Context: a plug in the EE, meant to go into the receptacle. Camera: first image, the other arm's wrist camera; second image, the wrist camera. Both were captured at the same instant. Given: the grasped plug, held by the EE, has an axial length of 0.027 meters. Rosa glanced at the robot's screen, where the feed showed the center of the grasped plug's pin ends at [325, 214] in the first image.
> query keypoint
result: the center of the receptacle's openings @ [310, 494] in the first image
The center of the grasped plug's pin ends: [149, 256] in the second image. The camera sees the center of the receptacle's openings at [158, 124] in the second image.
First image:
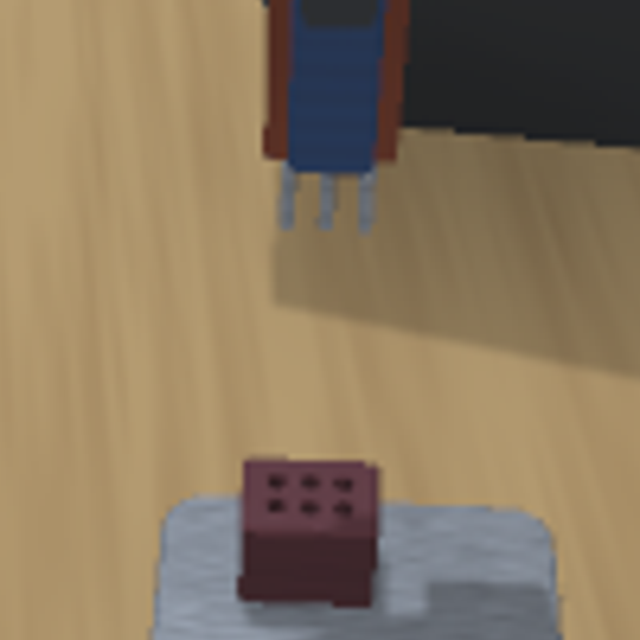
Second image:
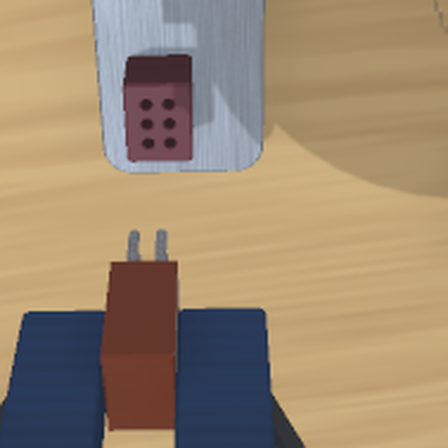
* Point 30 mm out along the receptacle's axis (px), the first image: [322, 269]
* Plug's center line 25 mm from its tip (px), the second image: [141, 384]
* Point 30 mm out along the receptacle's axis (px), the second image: [151, 229]
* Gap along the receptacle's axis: 36 mm
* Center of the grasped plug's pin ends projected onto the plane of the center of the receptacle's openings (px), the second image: [158, 124]
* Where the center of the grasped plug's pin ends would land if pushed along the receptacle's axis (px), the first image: [310, 494]
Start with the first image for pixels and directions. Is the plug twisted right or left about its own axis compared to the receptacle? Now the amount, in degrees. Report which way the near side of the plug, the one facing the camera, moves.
0.0°
